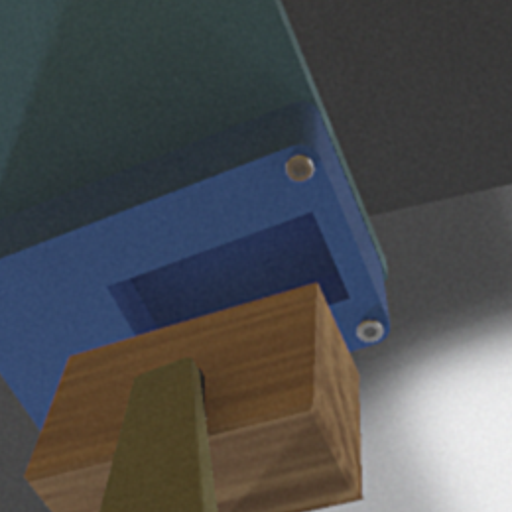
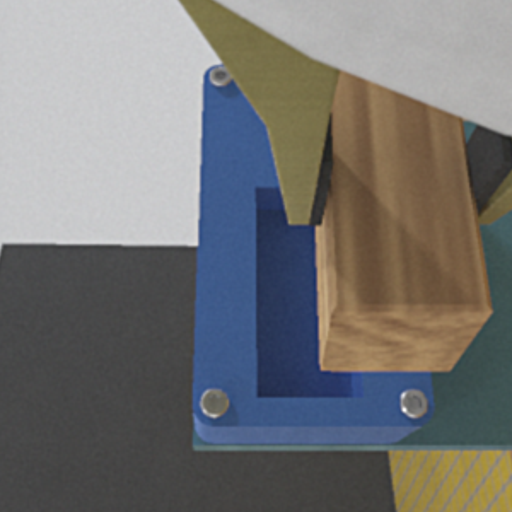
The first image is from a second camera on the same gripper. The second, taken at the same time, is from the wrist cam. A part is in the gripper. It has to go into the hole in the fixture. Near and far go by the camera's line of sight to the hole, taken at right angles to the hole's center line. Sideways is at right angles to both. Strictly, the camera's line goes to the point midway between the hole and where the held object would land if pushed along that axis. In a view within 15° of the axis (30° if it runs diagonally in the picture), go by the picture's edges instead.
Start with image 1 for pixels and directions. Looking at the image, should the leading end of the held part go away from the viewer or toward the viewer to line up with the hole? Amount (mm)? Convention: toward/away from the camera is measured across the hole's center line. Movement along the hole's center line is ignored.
10.5 mm away
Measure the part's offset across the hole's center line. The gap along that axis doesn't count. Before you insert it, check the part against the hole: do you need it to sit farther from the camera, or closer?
Farther
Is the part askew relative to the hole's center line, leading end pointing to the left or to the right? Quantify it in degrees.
1° right
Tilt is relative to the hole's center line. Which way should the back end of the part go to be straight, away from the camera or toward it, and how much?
Toward the camera, 5 degrees.
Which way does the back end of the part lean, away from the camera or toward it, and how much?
Away from the camera, 5 degrees.
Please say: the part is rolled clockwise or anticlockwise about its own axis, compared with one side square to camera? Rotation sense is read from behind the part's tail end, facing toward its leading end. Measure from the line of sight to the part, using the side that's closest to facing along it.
Anticlockwise
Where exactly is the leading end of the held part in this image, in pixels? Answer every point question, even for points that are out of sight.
(213, 362)
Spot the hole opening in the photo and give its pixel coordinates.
(227, 292)
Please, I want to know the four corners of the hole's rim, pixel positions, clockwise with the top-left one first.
(106, 286), (312, 211), (350, 298), (152, 364)
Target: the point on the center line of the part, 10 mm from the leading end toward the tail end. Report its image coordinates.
(207, 394)
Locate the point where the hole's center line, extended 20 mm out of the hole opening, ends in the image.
(221, 334)
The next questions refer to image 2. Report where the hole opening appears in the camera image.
(306, 285)
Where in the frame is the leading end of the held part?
(374, 239)
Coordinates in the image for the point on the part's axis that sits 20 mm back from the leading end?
(385, 196)
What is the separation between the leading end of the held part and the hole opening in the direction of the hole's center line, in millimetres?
46.6
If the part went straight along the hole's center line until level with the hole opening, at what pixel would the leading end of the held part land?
(341, 303)
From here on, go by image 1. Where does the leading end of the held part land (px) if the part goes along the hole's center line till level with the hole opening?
(229, 257)
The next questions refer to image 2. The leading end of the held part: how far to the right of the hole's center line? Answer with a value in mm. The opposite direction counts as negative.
10.5
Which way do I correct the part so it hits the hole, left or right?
left
